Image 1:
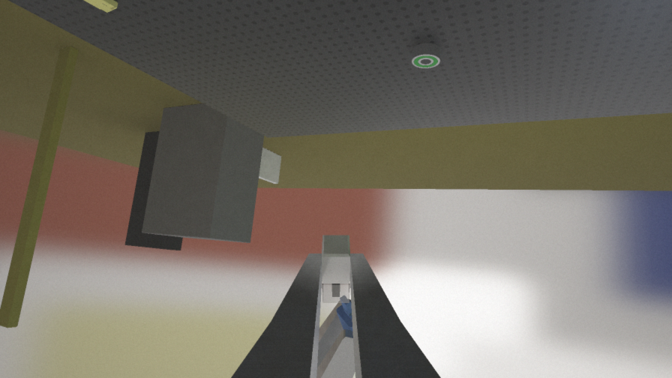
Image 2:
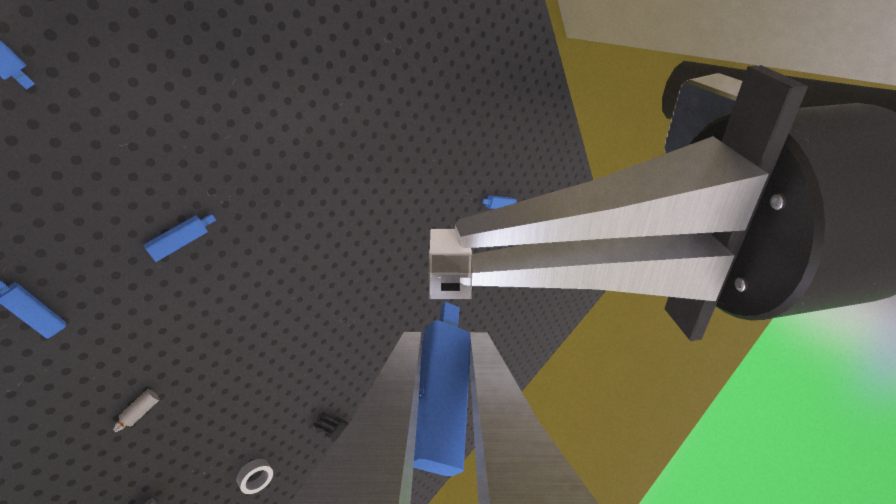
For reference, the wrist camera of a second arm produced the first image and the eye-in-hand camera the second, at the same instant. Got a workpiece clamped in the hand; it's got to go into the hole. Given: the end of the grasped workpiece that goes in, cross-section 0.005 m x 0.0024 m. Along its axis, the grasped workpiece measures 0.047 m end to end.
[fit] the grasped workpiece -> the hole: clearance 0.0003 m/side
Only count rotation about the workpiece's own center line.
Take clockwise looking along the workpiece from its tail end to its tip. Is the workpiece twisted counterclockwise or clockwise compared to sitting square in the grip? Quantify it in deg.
31° clockwise
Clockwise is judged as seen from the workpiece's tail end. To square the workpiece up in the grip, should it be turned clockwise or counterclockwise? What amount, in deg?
31° counterclockwise
